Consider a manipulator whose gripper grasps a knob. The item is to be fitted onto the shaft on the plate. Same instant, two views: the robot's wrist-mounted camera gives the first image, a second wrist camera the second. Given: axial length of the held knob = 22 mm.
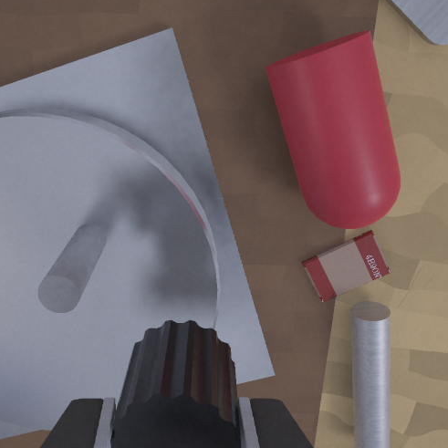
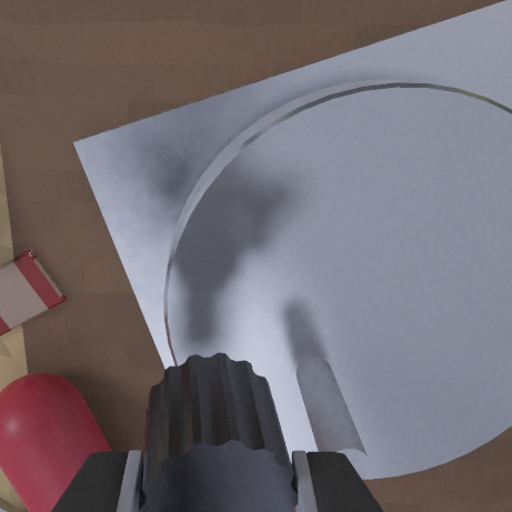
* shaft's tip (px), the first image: (58, 294)
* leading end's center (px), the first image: (182, 364)
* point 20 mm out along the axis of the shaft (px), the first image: (24, 353)
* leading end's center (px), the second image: (210, 407)
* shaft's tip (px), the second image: (347, 467)
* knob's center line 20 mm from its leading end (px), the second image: (219, 496)
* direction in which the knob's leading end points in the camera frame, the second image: [-0.07, -0.32, 0.94]
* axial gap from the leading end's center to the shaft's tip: 1.7 mm
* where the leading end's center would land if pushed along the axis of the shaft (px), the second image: (210, 401)
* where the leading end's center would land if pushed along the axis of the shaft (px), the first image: (182, 359)

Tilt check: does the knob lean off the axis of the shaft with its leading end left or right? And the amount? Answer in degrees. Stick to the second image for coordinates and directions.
left, 2 deg

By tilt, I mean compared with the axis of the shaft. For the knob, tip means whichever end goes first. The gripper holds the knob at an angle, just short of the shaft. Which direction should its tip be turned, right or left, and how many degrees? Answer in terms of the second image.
Right, 2 degrees

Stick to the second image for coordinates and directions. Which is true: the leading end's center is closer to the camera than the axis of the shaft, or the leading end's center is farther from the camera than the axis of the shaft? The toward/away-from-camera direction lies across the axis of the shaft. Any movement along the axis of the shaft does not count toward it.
closer

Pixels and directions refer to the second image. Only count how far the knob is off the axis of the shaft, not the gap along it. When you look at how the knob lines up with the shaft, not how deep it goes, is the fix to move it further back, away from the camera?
Yes

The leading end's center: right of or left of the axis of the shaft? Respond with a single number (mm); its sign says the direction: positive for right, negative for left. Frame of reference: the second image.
-22.4

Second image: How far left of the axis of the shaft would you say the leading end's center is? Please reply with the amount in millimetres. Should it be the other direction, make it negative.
22.4
